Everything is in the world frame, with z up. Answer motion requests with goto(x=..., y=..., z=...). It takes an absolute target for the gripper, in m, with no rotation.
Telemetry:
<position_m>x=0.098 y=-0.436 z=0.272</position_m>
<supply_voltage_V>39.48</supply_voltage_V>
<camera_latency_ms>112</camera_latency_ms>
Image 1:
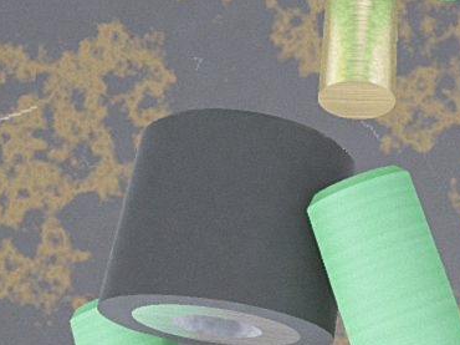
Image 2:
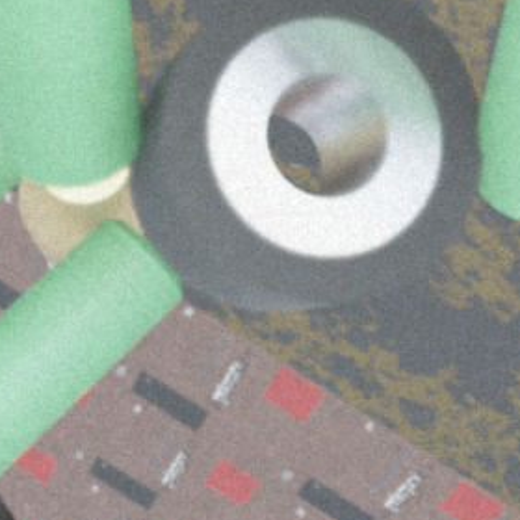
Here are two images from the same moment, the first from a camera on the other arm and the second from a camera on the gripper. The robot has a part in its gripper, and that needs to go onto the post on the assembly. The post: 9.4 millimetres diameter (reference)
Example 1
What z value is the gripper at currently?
0.272 m
